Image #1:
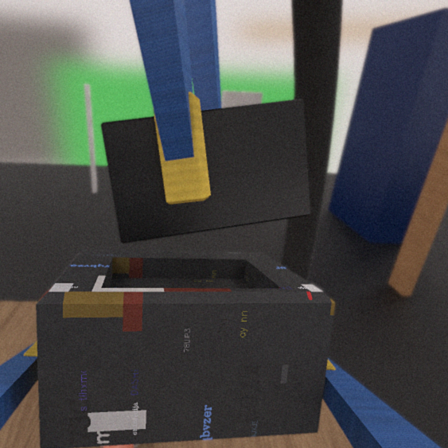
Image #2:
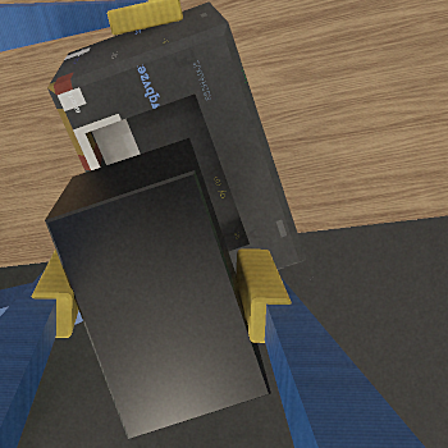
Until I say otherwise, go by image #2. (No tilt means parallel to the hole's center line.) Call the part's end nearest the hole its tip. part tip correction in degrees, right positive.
-2
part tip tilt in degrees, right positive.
2
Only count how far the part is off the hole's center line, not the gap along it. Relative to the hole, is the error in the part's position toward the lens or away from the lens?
Away from the lens
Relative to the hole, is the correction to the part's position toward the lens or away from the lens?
Toward the lens
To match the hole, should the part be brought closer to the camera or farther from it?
Closer
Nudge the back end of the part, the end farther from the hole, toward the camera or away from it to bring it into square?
Away from it
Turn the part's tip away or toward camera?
toward
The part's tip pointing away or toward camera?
away
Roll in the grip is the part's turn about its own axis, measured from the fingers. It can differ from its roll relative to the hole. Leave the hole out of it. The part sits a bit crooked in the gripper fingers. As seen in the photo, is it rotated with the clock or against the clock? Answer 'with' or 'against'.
against
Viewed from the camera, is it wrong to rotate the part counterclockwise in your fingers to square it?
Yes
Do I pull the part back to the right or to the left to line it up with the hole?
right
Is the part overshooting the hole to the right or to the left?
left
